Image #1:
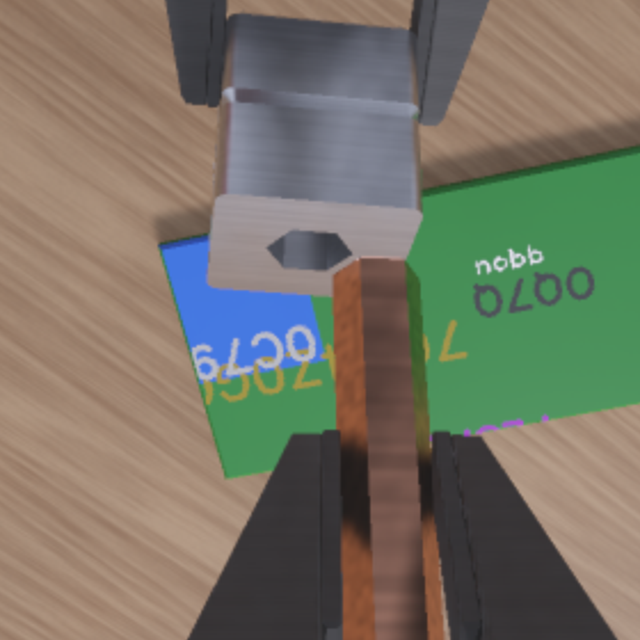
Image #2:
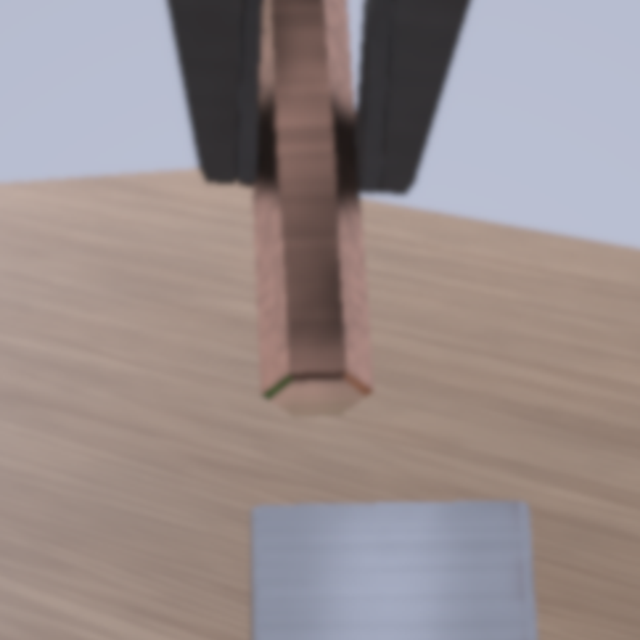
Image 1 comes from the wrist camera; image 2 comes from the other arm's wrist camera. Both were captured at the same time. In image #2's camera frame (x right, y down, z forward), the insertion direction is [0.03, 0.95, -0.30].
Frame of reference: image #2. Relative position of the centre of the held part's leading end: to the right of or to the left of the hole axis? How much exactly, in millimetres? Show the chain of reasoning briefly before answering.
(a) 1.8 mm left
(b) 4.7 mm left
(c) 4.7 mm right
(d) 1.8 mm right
Tip at (317, 398), hole at (385, 544)
Gap along the axis ≈ 7.8 mm
Pushed straight in, it lands at (319, 500)
Its miss has a component of 63.8 px to the left
Scale that way ≈ 13.53 px/mm
Offset = 63.8 / 13.53 = 4.7 mm
So: b

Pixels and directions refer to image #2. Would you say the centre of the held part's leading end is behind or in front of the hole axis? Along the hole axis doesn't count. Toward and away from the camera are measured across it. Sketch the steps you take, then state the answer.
Image #2: tip at (317, 398), hole at (385, 544)
Image #1: tip at (375, 272), hole at (309, 251)
Let g be the gap along the axis, d the offset away from image #2's camera, and s the offset to the right in image #2
s ≈ -4.7 mm
In image #2 it looks 10.7 mm out along the axis: 0.95 g - 0.31 d - 0.01 s = 10.7
In image #1 it looks 1.9 mm out along the axis: 0.86 g + 0.5 d - 0.07 s = 1.9
Solving: g = 7.8 mm, d = -10.3 mm
So: in front

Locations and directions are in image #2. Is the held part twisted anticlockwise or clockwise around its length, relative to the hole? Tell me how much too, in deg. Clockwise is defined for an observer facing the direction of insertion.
1 degree anticlockwise
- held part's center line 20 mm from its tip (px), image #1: (386, 479)
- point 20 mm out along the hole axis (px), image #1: (306, 434)
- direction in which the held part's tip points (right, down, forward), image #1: [-0.03, -0.88, 0.48]
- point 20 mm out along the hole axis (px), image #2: (377, 312)
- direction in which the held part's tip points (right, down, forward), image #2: [0.06, 0.95, -0.30]
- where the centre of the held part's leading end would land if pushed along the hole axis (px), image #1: (374, 201)
